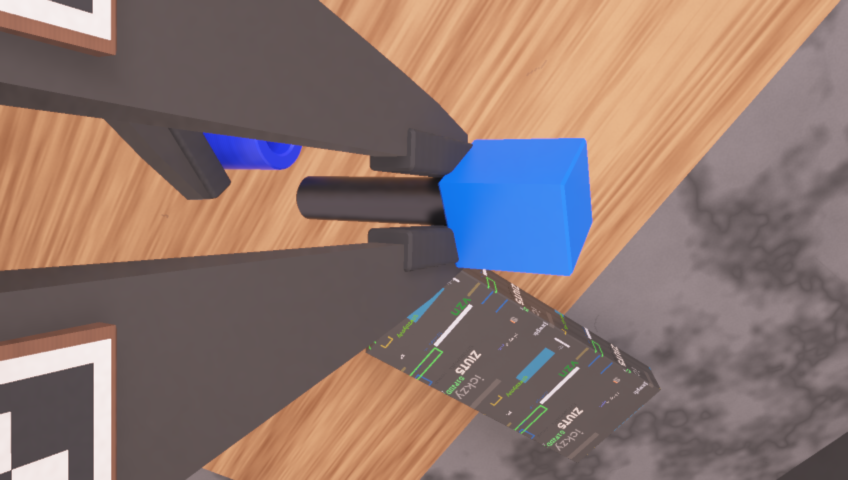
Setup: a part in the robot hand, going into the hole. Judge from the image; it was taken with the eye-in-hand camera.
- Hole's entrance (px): (280, 131)
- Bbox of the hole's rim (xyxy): [266, 109, 294, 153]
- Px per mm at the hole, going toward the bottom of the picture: 4.5
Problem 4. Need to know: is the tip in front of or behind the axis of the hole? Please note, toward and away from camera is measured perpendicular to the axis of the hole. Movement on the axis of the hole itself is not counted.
In front
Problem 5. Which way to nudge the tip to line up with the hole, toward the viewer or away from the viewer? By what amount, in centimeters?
0.2 cm away
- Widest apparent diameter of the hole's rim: 45 px
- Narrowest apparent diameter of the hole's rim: 28 px
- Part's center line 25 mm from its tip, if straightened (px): (407, 200)
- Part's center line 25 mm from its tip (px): (407, 200)
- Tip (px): (307, 197)
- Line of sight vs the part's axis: 53°
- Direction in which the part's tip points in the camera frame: [-0.89, -0.05, 0.45]
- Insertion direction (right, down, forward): [-0.89, -0.05, 0.45]
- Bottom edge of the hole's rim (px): (281, 153)
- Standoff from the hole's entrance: 0.8 cm
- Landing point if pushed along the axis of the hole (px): (278, 196)
